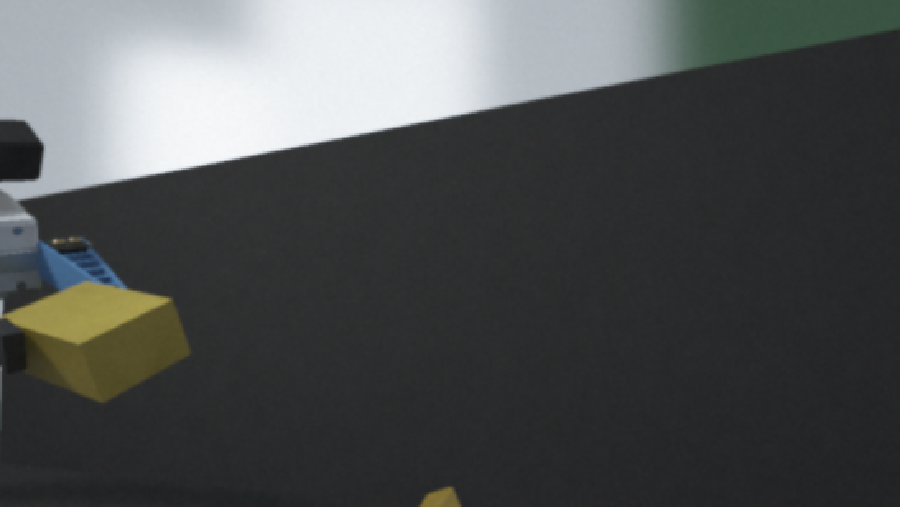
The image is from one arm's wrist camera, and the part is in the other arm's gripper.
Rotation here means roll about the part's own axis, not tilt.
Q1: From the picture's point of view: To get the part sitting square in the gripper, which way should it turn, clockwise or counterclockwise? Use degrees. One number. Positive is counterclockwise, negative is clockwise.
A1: -14
